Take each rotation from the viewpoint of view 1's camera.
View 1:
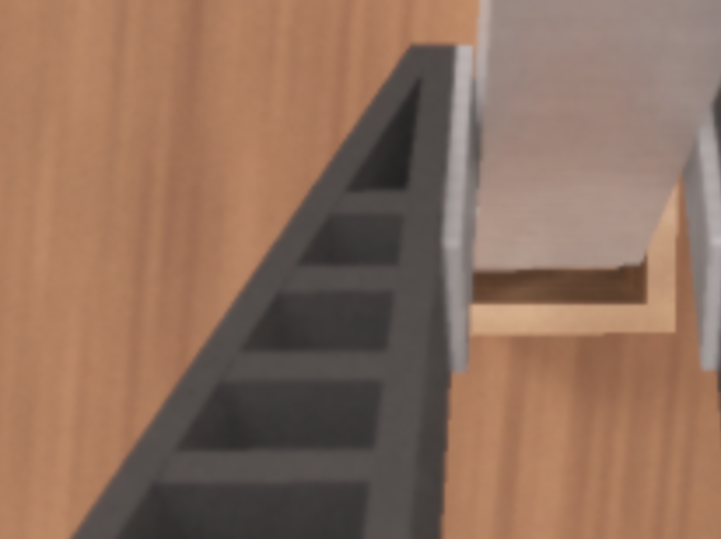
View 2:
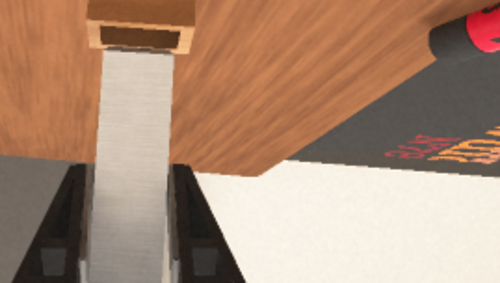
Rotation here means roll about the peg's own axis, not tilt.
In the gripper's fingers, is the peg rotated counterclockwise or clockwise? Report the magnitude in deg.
2° counterclockwise
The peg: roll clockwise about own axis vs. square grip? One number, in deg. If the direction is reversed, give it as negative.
-2
